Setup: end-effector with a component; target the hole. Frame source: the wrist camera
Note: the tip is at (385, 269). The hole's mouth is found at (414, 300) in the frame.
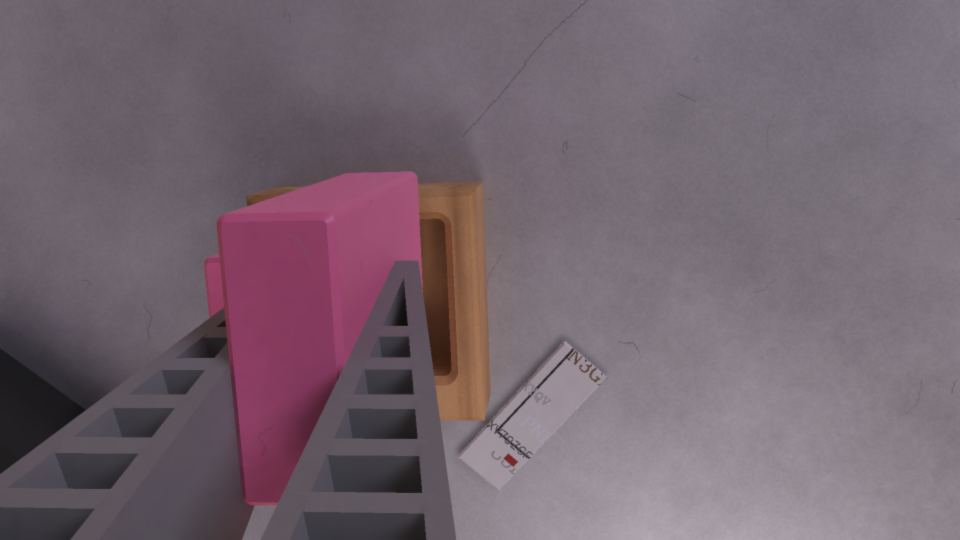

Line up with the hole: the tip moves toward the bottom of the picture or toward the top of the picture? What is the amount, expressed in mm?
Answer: 16.4 mm down
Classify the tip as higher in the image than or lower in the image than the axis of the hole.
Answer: Higher
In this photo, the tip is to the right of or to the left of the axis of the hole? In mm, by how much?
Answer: 0.3 mm right
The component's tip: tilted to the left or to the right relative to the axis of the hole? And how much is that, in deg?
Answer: 0°
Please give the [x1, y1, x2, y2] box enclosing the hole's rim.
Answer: [377, 219, 450, 378]
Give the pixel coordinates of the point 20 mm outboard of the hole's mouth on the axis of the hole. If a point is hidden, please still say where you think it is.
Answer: (400, 320)
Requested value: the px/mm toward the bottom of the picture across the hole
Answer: 3.7
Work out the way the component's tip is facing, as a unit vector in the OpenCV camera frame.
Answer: [0.09, -0.20, 0.98]
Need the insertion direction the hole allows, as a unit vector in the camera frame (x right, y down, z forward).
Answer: [0.09, -0.20, 0.98]
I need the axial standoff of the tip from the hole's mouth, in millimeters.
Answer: 38.6
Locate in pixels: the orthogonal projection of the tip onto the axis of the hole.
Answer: (385, 342)
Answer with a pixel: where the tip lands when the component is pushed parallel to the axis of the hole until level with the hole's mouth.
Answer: (415, 240)
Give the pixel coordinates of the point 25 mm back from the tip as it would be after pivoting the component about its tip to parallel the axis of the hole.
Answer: (357, 296)
